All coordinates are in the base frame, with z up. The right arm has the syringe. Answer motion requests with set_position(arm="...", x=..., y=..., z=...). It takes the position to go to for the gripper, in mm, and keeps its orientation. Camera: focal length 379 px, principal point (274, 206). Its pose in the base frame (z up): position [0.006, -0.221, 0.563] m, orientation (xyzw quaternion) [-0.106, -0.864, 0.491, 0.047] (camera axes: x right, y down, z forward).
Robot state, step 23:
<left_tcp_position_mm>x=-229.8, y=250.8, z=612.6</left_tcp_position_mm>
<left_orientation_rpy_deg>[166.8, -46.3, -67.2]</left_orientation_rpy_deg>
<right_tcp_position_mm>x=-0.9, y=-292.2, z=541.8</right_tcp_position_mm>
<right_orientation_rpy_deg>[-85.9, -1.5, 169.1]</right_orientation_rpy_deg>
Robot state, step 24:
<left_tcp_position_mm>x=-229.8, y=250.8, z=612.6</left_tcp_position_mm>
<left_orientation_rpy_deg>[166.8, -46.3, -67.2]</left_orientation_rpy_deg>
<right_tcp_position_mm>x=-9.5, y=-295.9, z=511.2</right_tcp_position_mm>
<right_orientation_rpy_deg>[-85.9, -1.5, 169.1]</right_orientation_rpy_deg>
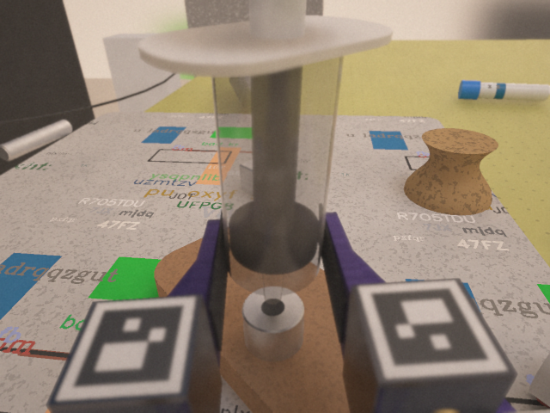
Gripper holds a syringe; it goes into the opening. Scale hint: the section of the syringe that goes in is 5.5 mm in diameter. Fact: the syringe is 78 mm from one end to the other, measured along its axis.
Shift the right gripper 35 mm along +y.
set_position(arm="right", x=-9.5, y=-260.9, z=511.2)
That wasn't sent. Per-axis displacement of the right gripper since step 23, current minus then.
x=-8.6, y=-3.7, z=-30.6
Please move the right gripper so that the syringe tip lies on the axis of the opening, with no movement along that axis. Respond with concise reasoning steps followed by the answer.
Now at x=-9.5, y=-295.9, z=511.2
Move by x=0.4, y=1.8, z=0.0
x: -9.5 + 0.4 = -9.1
y: -295.9 + 1.8 = -294.1
z: 511.2 + 0.0 = 511.2
So: set_position(arm="right", x=-9.1, y=-294.1, z=511.2)
